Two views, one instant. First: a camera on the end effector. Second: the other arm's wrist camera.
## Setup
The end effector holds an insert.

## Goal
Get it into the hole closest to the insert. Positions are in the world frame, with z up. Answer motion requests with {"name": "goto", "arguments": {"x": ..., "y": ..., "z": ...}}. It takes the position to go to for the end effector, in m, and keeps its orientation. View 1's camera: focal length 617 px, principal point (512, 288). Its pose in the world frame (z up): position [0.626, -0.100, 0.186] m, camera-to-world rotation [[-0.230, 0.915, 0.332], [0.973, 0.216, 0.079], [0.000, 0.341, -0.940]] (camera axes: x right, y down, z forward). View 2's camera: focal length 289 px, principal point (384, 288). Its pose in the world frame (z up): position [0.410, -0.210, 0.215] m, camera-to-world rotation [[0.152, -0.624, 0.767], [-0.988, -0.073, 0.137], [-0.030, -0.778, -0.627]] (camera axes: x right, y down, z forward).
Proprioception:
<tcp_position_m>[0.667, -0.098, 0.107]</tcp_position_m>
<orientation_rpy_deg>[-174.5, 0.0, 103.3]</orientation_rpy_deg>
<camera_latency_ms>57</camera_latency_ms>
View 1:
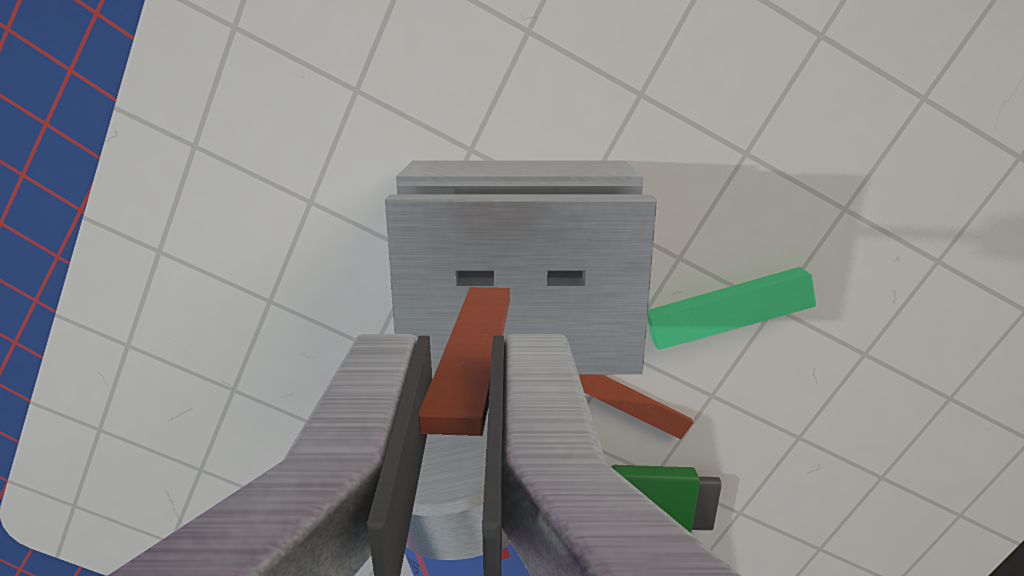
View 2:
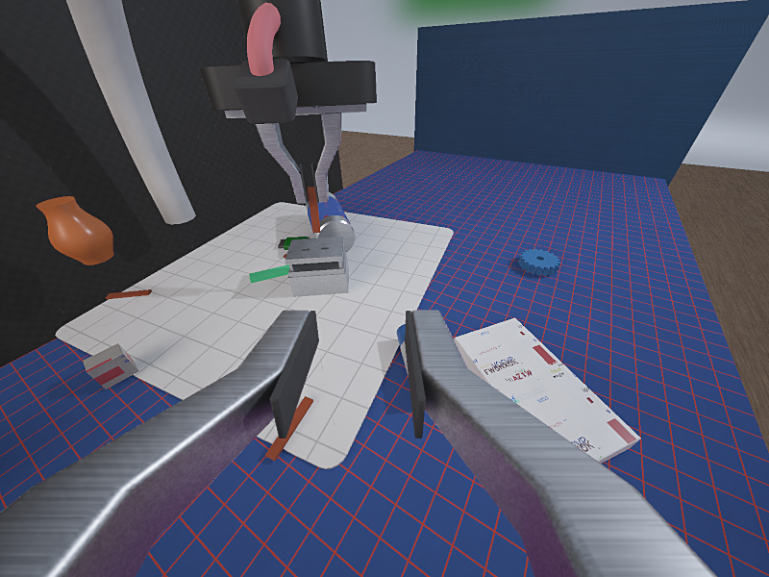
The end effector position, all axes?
[0.667, -0.098, 0.107]

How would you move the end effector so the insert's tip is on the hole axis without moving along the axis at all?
{"name": "goto", "arguments": {"x": 0.673, "y": -0.101, "z": 0.107}}
